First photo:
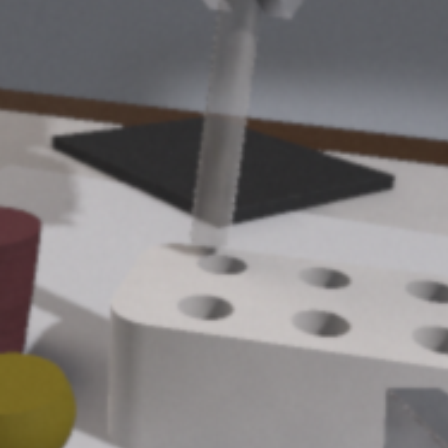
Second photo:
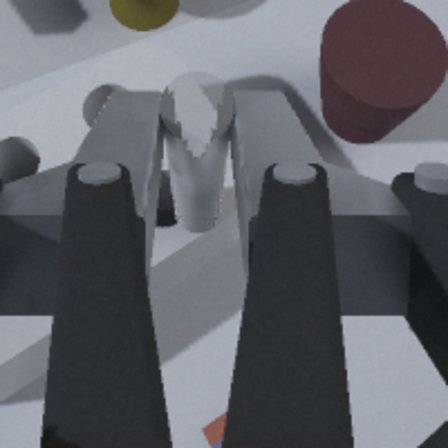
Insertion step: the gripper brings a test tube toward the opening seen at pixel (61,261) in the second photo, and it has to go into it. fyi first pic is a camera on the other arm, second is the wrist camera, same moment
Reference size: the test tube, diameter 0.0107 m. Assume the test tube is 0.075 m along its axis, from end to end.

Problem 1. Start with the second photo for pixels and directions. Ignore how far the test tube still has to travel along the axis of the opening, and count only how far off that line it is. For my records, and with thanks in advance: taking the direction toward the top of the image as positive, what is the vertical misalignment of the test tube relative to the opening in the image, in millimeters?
+11 mm
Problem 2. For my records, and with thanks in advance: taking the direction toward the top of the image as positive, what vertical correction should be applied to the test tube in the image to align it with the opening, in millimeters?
-11 mm
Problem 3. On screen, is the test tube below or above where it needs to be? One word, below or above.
above
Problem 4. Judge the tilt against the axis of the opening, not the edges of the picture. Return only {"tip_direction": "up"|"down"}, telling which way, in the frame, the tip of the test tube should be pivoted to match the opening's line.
{"tip_direction": "down"}
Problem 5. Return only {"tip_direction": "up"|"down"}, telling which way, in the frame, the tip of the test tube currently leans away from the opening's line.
{"tip_direction": "up"}
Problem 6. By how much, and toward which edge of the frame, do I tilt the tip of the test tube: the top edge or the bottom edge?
5° toward the bottom edge
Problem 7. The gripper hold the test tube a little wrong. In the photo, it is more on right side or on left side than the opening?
Right side
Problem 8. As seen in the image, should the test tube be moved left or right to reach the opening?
Left
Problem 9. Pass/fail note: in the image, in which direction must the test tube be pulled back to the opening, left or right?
Left
